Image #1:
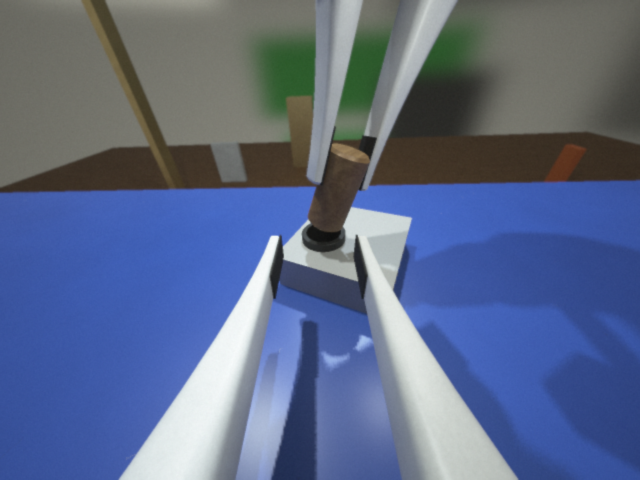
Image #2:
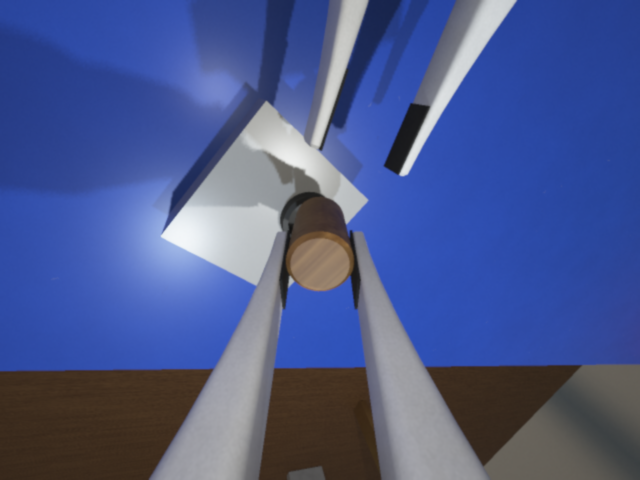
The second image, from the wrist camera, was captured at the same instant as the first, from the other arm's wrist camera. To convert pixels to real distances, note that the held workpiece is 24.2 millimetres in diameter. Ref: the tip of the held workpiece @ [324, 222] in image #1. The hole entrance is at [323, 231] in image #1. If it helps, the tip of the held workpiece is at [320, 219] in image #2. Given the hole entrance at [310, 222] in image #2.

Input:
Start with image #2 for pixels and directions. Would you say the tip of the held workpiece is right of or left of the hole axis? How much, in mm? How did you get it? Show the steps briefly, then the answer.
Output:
Tip at [320, 219], hole at [310, 222]
Gap along the axis ≈ 12.3 mm
Pushed straight in, it lands at [312, 210]
Its miss has a component of 2.8 px right
Scale that way ≈ 1.78 px/mm
Offset = 2.8 / 1.78 = 1.6 mm
Answer: right, 1.6 mm
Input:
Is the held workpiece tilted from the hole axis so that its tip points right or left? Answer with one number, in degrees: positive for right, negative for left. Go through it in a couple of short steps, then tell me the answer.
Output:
Tip at [320, 219]
30 mm back along its center line: [320, 244]
If it were straight, that would be at [342, 248]
The difference has a component of 21.6 px left
At about 2.33 px/mm, that's 21.6 / 2.33 = 9.3 mm
Its tail end leans asin(9.3 / 30) = 18° that way, so its tip points right
Answer: 18
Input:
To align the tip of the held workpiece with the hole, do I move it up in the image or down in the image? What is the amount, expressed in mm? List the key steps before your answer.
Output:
Tip at [320, 219], hole at [310, 222]
Gap along the axis ≈ 12.3 mm
Pushed straight in, it lands at [312, 210]
Its miss has a component of 12.4 px up in the image
Scale that way ≈ 1.68 px/mm
Offset = 12.4 / 1.68 = 7.4 mm
Answer: down, 7.4 mm
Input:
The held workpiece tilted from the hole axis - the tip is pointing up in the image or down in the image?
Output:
down
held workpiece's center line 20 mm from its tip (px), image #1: [334, 195]
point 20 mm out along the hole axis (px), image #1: [322, 206]
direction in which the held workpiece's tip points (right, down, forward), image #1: [-0.28, 0.78, 0.57]
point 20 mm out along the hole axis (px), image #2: [321, 239]
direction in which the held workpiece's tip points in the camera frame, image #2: [0.00, -0.41, 0.91]
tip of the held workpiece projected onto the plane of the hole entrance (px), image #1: [325, 237]
